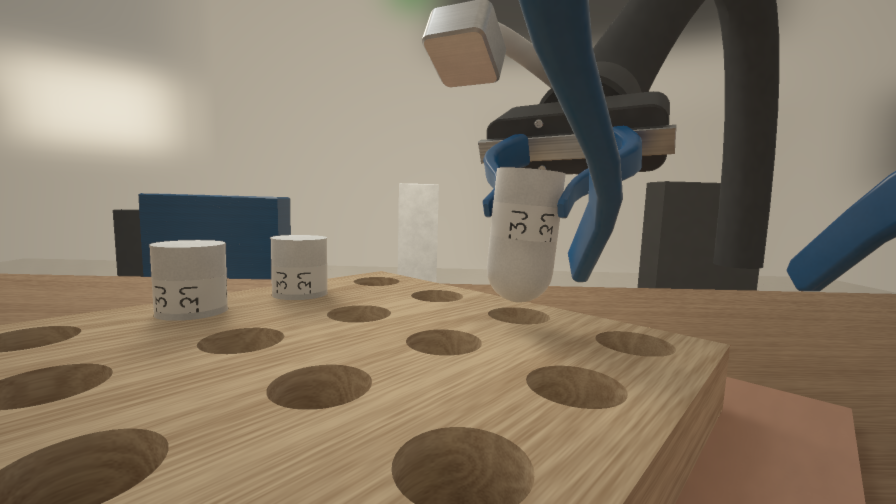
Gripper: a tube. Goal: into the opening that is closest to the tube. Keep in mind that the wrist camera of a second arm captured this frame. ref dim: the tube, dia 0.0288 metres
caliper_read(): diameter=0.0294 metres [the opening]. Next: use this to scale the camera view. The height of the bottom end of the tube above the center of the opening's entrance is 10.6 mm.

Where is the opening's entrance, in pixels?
[518, 315]
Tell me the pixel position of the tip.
[515, 300]
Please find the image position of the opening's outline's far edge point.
[518, 307]
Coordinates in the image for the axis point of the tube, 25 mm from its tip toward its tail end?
[522, 244]
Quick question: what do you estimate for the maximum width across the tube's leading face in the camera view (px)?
13
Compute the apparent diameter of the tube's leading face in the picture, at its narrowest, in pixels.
3
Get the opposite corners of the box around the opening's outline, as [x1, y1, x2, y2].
[488, 307, 549, 324]
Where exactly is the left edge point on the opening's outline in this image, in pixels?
[488, 312]
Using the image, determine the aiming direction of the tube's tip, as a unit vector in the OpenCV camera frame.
[-0.09, 0.99, 0.13]
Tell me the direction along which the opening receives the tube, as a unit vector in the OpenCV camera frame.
[-0.03, 0.99, 0.13]
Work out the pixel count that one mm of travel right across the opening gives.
2.1
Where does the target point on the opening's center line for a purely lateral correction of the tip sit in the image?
[519, 293]
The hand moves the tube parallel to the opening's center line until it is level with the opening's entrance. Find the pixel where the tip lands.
[514, 324]
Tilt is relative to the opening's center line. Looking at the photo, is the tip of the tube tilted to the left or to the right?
To the left.
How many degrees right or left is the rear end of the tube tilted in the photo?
4° right.
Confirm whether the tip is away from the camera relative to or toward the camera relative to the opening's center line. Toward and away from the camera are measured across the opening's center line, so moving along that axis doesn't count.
Toward
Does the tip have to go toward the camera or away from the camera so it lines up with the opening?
Away
